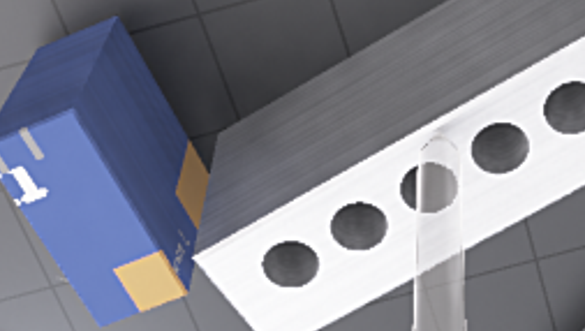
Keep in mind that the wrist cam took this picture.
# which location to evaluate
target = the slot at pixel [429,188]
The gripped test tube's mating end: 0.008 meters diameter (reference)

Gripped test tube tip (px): [439, 136]
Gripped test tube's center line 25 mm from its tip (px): [439, 214]
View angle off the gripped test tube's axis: 33°
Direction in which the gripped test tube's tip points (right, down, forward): [0.00, -0.47, 0.88]
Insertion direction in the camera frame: [-0.08, -0.40, 0.91]

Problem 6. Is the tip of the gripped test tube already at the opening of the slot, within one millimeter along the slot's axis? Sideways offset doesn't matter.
Yes
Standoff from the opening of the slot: 0.3 mm
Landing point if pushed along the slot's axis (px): [439, 135]
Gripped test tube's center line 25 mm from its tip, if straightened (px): [451, 205]

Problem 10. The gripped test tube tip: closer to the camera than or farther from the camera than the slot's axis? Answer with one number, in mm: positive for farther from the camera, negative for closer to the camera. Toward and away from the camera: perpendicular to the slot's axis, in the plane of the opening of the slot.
-11.4

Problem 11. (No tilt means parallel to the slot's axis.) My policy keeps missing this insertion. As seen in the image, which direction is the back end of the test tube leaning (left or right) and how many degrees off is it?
Left, 5 degrees

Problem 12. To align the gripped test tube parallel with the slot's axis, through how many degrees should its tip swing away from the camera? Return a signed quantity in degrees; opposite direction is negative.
4

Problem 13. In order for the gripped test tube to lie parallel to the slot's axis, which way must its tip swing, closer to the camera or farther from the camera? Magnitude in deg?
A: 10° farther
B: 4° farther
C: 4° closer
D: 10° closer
B
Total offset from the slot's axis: 12.0 mm
